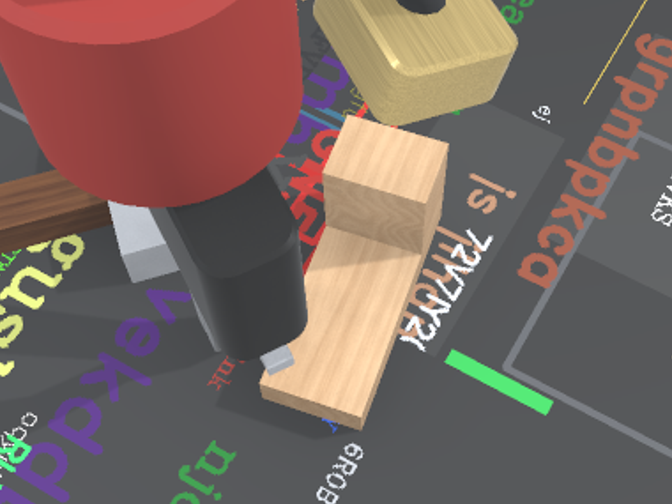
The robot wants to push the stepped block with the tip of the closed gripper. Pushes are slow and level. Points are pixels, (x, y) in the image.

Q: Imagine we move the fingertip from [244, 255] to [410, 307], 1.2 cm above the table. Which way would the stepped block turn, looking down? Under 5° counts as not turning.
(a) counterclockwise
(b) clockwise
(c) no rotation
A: a
